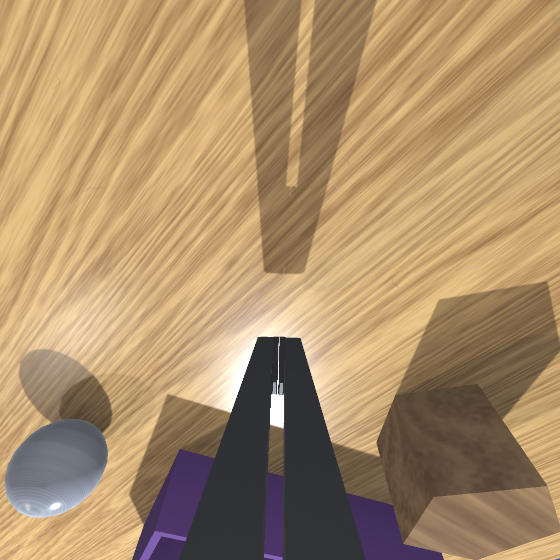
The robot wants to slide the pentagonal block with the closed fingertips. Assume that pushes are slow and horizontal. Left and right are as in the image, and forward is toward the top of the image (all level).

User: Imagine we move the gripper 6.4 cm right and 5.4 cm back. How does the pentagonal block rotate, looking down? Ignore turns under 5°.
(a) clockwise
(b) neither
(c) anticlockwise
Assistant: b

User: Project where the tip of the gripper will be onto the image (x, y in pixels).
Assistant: (422, 437)

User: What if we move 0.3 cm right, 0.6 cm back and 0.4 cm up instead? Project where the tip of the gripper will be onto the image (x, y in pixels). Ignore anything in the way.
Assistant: (287, 363)

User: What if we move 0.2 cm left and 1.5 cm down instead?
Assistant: (275, 316)
